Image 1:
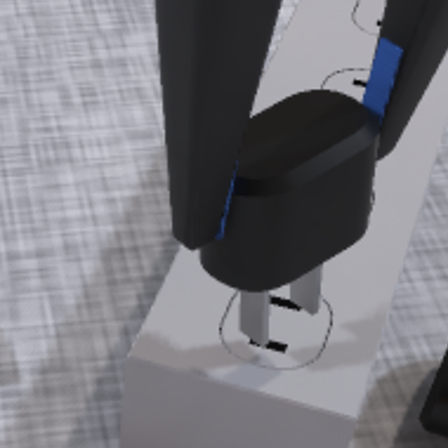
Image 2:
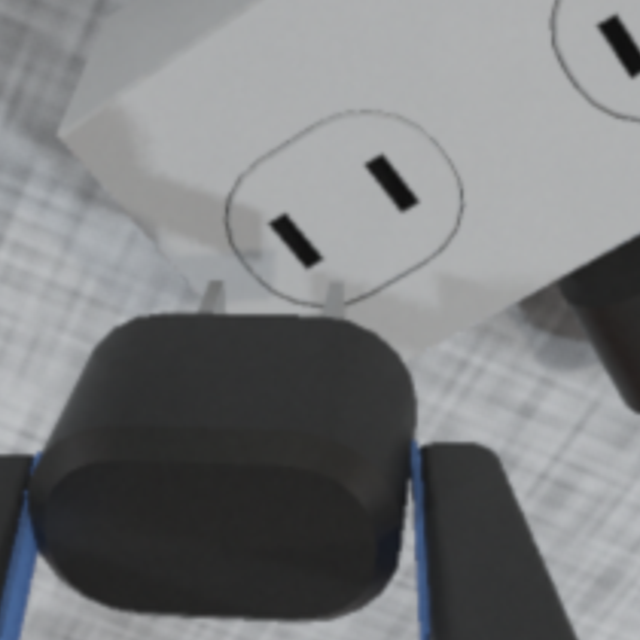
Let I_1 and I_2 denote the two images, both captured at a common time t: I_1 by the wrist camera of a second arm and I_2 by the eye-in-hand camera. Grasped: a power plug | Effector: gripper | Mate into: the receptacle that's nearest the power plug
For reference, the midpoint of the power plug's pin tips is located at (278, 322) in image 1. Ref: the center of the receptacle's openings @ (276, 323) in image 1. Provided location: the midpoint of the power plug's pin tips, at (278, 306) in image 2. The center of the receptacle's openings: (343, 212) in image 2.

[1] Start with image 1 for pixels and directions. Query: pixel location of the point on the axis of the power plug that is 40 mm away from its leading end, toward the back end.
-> (288, 144)
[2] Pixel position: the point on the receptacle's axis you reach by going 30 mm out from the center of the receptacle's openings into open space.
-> (303, 205)
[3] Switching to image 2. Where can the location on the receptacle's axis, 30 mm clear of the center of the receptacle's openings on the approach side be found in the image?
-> (336, 373)
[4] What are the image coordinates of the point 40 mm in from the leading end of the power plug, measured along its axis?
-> (211, 526)
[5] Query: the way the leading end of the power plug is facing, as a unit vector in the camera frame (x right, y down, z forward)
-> [0.09, -0.52, 0.85]
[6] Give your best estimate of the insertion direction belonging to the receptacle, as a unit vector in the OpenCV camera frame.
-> [0.01, -0.60, 0.80]
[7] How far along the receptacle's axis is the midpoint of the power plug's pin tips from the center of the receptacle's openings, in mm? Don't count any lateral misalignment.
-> 8.9 mm
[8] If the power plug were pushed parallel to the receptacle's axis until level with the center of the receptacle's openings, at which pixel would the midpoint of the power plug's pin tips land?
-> (283, 262)
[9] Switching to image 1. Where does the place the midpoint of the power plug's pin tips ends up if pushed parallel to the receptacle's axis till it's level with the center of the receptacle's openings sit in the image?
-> (271, 355)
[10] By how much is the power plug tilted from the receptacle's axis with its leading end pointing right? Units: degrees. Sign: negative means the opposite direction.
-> 7
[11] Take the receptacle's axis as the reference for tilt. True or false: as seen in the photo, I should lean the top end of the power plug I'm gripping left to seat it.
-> False
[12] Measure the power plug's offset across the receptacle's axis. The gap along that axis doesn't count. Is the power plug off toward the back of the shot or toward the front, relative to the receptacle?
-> Toward the front
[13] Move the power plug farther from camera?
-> Yes
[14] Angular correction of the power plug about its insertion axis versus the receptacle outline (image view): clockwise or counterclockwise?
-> counterclockwise
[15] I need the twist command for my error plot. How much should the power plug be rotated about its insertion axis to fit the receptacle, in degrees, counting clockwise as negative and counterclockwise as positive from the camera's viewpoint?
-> 33°
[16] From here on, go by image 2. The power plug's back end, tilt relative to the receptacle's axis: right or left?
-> Left
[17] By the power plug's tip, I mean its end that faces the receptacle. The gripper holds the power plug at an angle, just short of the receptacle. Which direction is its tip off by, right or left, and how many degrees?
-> Right, 5 degrees
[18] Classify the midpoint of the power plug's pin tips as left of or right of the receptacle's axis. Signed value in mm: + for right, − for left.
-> -6.1
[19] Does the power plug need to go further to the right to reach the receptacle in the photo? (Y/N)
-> Y
